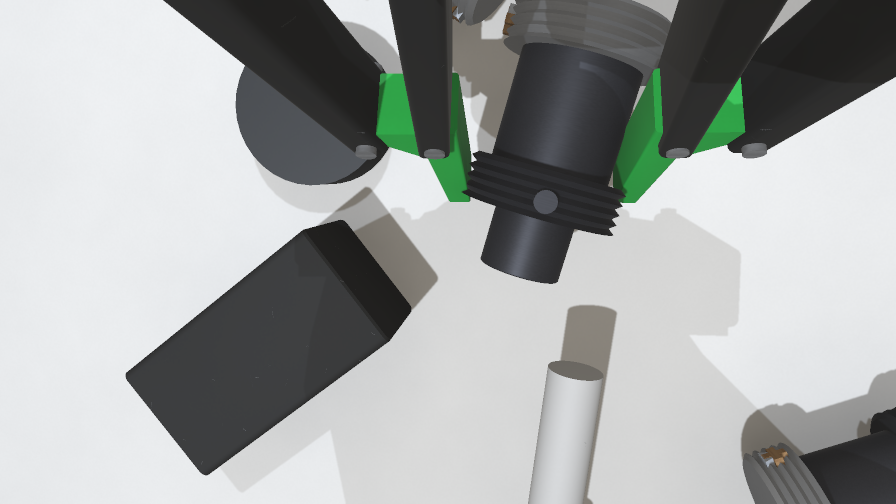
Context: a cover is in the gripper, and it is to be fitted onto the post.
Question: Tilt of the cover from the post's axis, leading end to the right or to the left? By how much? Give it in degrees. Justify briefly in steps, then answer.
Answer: Leading end at x=518, y=270
50 mm back along its center line: x=573, y=90
If it were straight, that would be at x=543, y=85
The difference has a component of 30.1 px to the right
At about 3.84 px/mm, that's 30.1 / 3.84 = 7.8 mm
Its rear end leans asin(7.8 / 50) = 9° that way, so its leading end points to the left
So: 9 degrees left

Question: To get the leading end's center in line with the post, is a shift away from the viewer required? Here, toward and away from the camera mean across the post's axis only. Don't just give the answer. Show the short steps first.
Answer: Leading end at x=518, y=270, post at x=575, y=370
Gap along the axis ≈ 27.2 mm
Pushed straight on, it lands at x=506, y=363
Its miss has a component of 5.7 px toward the viewer
Scale that way ≈ 1.12 px/mm
Offset = 5.7 / 1.12 = 5.1 mm
So: yes

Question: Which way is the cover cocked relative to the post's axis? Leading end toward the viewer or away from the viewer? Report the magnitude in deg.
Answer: 0 degrees

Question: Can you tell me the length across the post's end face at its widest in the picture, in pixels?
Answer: 56

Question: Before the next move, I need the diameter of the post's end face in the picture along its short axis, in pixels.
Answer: 17

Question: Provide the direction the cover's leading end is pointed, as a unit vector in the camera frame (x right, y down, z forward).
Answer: [-0.26, 0.95, 0.17]

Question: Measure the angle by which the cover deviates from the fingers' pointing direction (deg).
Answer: 69
